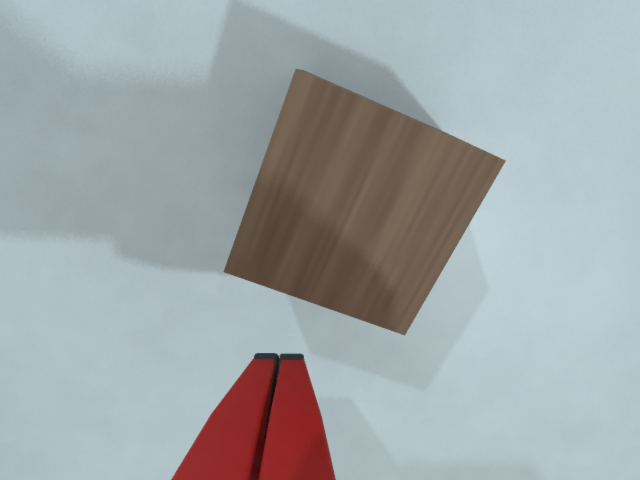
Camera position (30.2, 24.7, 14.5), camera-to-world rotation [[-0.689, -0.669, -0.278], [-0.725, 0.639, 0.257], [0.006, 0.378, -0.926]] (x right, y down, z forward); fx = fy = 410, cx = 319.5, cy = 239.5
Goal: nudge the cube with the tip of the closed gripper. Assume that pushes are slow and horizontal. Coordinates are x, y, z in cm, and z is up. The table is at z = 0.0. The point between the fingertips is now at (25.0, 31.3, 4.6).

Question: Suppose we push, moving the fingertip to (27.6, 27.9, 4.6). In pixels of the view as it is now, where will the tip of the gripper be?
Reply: (297, 238)

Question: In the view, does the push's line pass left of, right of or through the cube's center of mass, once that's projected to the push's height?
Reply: Left of it

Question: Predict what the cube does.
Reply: It slides, and turns clockwise by about 15° (seen from above).

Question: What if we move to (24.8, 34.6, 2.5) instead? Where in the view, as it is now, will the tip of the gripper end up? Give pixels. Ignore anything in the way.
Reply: (223, 387)
